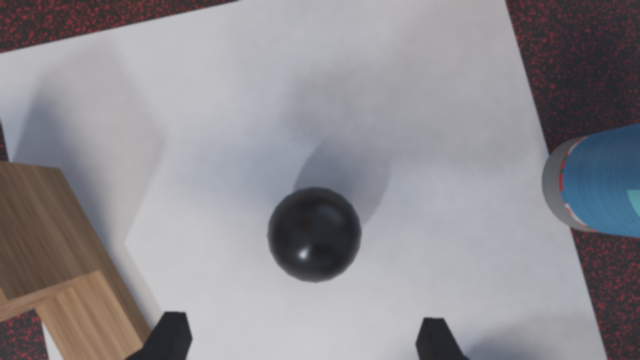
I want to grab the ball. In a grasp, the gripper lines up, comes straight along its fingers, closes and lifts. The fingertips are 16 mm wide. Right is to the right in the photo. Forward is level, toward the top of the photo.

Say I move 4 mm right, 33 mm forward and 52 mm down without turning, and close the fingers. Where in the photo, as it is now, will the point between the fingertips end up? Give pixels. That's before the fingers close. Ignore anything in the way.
(315, 225)

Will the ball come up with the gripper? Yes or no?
Yes

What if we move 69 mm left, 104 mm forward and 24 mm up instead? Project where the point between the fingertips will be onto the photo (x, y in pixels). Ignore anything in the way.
(74, 9)

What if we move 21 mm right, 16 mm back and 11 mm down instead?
(357, 357)

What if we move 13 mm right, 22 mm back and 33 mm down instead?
(334, 349)

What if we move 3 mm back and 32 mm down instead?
(306, 306)
